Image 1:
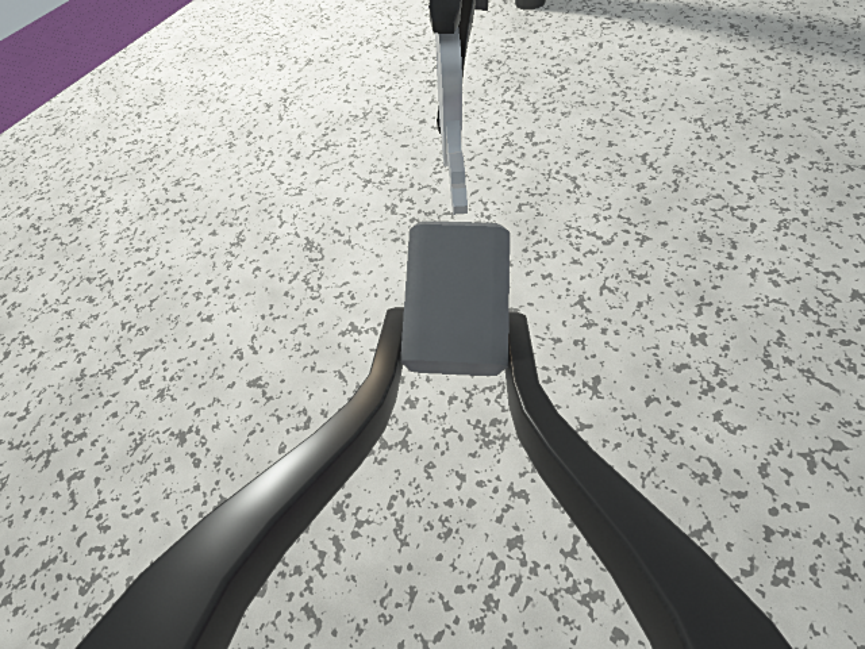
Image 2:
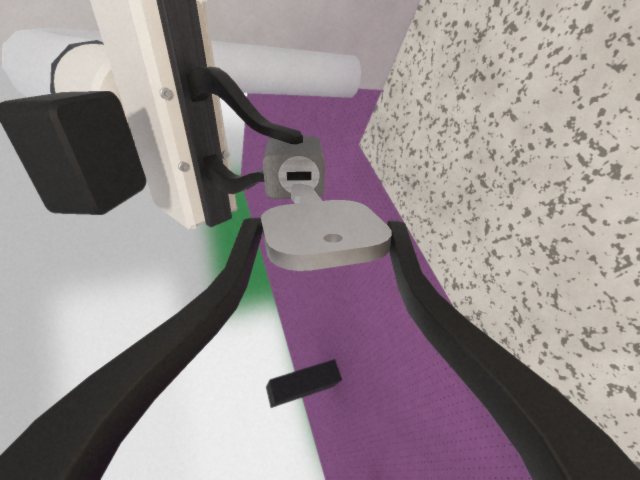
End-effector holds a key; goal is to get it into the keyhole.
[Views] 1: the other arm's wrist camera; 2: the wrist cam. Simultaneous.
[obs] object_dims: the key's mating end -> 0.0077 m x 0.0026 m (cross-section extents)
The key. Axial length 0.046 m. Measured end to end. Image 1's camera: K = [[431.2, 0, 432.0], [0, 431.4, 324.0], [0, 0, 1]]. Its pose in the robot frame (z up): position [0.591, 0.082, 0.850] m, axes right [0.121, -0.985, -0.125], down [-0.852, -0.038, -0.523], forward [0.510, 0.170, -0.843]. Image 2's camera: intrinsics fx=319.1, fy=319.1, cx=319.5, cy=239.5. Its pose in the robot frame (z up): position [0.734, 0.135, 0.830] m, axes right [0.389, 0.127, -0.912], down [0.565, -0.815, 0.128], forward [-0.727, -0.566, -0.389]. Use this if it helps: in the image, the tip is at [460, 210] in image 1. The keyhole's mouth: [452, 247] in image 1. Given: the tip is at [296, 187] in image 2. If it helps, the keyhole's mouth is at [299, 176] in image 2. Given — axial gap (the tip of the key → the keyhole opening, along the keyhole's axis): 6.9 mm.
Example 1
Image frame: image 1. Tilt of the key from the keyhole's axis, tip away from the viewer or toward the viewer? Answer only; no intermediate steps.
toward

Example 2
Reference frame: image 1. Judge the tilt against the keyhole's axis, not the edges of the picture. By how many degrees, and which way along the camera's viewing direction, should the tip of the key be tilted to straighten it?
11° away from the camera

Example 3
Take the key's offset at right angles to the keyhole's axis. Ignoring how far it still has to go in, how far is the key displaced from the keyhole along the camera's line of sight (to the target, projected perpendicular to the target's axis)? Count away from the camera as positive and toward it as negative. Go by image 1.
-0.8 mm

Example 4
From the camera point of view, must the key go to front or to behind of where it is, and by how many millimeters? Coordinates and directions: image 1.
To behind, 0.8 mm

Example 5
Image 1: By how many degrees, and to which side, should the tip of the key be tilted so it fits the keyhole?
7° to the left

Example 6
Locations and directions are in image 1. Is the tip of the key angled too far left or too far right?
Too far right

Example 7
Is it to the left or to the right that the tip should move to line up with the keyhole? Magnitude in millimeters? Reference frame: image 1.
left, 1.1 mm

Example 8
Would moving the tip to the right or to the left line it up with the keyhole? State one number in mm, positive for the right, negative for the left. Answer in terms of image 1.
-1.1

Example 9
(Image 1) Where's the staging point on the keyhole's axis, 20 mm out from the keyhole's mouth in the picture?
[457, 146]

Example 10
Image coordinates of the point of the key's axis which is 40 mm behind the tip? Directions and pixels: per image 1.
[445, 57]

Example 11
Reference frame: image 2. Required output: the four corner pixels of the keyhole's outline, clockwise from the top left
[286, 171], [311, 171], [311, 180], [286, 180]

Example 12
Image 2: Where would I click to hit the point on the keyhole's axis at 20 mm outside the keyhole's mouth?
[299, 203]

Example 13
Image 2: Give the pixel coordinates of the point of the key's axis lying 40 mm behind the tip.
[332, 245]

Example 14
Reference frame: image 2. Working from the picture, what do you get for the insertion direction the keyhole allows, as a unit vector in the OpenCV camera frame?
[-0.06, -0.56, 0.83]

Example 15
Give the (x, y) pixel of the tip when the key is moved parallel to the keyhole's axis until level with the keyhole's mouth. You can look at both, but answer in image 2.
[296, 179]

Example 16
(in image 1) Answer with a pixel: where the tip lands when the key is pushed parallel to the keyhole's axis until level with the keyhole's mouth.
[458, 246]
